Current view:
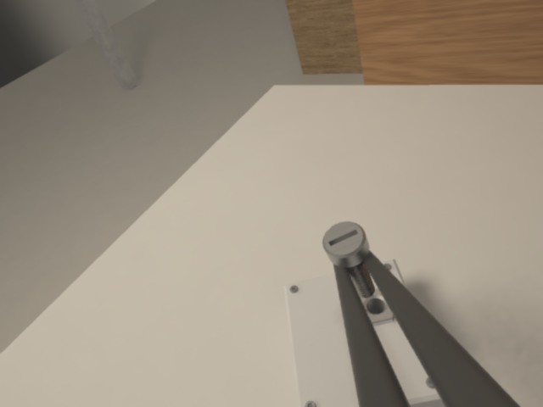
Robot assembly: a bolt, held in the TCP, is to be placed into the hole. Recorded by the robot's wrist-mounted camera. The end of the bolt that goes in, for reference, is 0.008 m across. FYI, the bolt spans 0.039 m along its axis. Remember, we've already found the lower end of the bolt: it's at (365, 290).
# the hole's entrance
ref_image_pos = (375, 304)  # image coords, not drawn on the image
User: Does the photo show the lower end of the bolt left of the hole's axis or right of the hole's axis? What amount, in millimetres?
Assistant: 2.8 mm left
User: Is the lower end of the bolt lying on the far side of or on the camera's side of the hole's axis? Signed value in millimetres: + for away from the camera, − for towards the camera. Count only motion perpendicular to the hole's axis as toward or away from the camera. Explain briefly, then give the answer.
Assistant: Tip at (365, 290), hole at (375, 304)
Gap along the axis ≈ 20.2 mm
Pushed straight in, it lands at (371, 317)
Its miss has a component of 11.6 px towards the camera
Scale that way ≈ 1.94 px/mm
Offset = 11.6 / 1.94 = 6.0 mm
=> -6.0
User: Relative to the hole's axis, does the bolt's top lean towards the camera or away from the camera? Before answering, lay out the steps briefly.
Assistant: Tip at (365, 290)
30 mm back along its center line: (349, 251)
If it were straight, that would be at (355, 241)
The difference has a component of 8.3 px towards the camera
At about 2.05 px/mm, that's 8.3 / 2.05 = 4.0 mm
Its top leans asin(4.0 / 30) = 8° that way, so its tip points away from the camera
=> towards
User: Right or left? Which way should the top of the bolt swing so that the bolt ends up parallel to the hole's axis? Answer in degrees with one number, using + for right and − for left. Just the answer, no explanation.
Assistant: 6
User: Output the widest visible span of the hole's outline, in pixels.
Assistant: 19
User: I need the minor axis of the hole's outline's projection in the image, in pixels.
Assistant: 16
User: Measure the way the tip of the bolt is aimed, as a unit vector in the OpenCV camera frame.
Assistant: [0.37, 0.61, 0.70]
